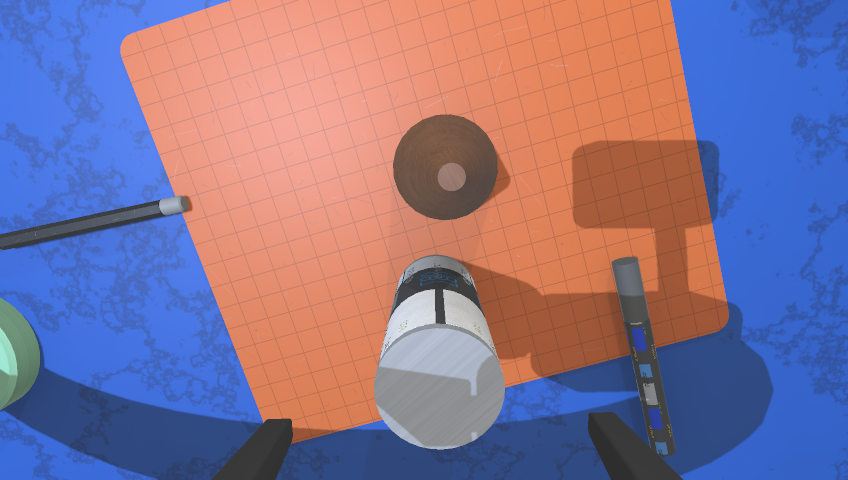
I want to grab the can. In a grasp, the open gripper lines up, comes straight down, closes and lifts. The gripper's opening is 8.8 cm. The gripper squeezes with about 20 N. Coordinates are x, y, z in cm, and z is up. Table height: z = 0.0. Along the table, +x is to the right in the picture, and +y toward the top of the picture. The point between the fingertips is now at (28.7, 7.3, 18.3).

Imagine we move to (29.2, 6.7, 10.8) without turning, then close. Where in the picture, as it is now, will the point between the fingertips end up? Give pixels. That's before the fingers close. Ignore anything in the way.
(446, 344)

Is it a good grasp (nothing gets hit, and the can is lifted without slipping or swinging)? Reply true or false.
true

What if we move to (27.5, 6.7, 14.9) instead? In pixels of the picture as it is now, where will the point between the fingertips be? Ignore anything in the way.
(404, 387)

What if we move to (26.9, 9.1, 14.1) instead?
(388, 317)
